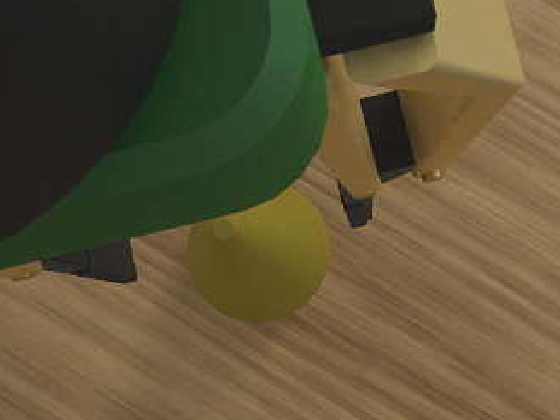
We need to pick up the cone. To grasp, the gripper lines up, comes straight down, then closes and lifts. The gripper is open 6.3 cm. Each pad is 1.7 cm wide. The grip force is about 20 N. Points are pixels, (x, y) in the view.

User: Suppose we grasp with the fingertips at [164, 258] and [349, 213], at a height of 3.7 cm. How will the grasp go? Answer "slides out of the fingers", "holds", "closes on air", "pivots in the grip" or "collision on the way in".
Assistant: holds
